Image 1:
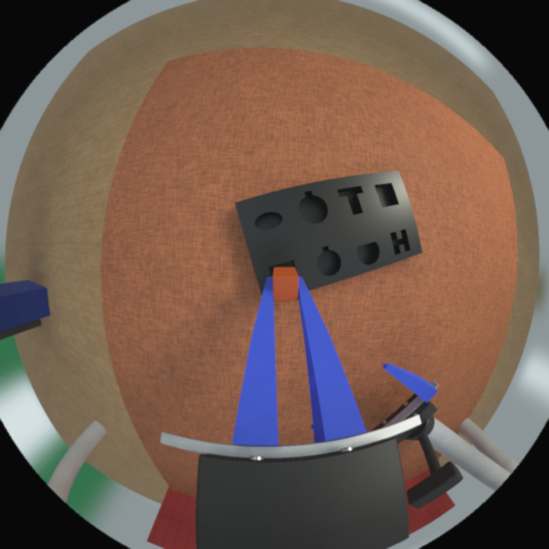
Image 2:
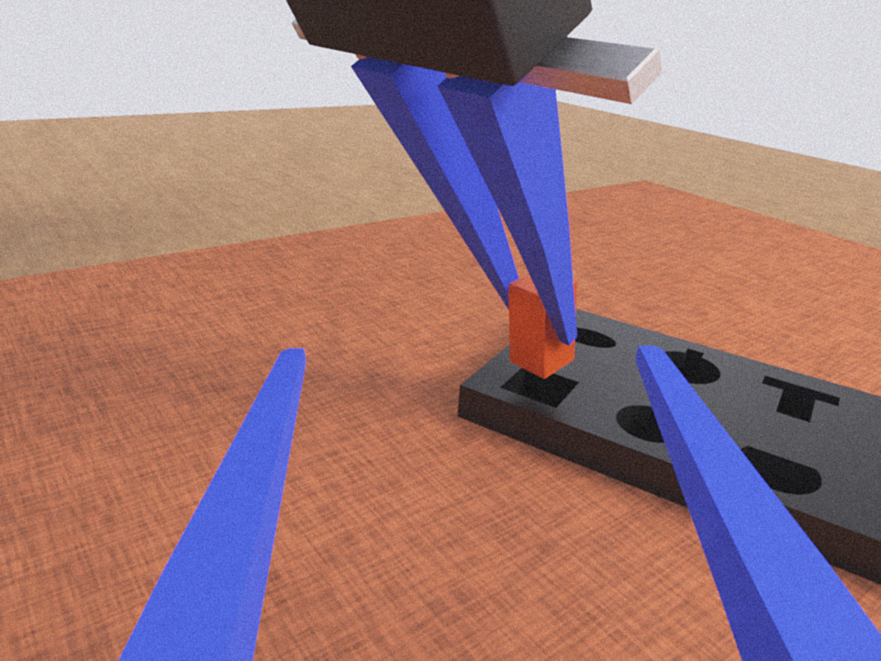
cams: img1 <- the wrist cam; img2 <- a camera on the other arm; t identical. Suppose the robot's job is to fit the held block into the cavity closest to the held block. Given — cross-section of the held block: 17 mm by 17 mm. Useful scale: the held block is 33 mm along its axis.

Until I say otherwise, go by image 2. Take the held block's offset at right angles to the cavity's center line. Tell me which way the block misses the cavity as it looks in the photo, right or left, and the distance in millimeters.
Left, 0.7 millimeters
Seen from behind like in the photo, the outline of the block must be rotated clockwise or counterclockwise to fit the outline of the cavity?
counterclockwise
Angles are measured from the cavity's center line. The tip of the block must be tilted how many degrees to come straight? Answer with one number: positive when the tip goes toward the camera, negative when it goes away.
+6°
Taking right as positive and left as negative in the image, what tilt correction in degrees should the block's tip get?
-7°
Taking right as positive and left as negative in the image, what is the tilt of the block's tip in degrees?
7°
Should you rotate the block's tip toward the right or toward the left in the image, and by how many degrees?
Toward the left, 7°
